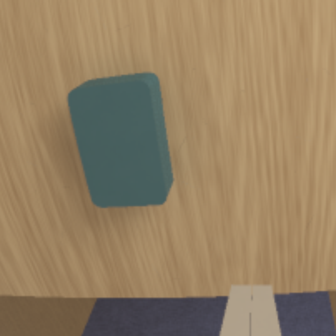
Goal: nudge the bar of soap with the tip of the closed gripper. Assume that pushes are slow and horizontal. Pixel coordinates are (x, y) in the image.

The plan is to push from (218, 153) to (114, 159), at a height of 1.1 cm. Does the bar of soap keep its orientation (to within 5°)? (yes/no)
no

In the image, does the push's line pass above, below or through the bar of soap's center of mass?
Below it

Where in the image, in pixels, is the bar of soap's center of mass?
(122, 141)
